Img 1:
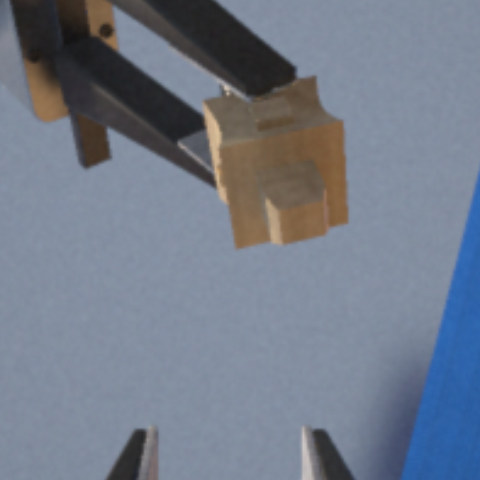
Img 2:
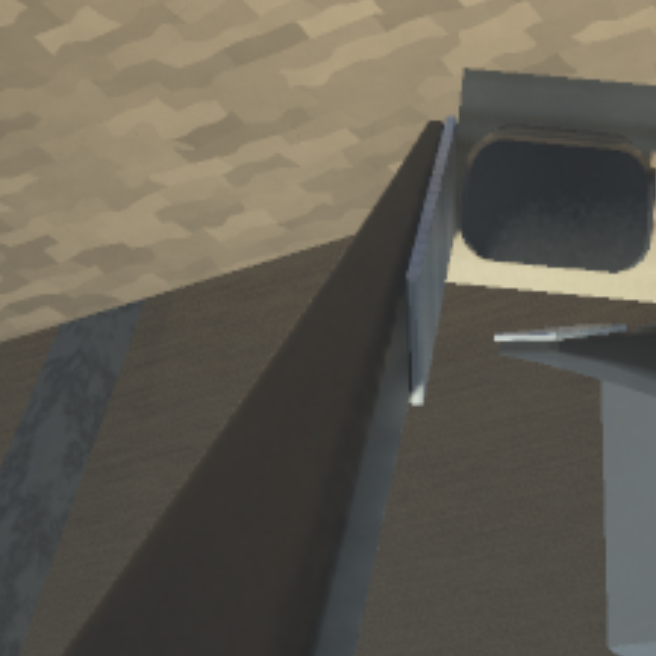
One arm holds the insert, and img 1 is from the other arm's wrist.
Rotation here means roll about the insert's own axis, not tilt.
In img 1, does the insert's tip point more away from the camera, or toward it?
Toward
